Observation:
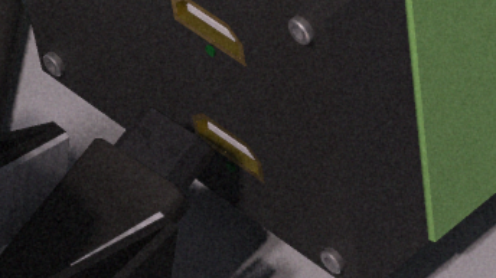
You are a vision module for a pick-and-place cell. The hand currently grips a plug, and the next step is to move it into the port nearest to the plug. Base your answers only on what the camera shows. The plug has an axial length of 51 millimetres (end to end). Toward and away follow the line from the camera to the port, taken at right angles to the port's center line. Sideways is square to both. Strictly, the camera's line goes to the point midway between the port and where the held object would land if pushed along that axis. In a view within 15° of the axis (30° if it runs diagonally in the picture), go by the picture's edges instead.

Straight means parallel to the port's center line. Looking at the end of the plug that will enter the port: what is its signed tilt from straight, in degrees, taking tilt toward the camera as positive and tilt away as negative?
12.2°
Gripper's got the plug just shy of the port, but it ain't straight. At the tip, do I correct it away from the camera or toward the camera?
Away
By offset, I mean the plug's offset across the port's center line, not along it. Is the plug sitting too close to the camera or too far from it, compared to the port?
Too close
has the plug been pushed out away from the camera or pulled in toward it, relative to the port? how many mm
pulled in toward the camera, 6.3 mm
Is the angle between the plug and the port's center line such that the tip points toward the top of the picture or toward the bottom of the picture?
up
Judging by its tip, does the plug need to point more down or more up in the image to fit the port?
down
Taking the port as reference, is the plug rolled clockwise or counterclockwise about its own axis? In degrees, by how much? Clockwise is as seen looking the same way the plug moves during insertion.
7.9° clockwise
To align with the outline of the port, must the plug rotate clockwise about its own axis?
no
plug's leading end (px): (179, 126)
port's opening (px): (227, 144)
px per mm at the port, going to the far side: 2.5
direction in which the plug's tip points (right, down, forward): [0.57, -0.75, 0.33]
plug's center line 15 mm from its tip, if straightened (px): (108, 178)
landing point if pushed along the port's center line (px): (214, 100)
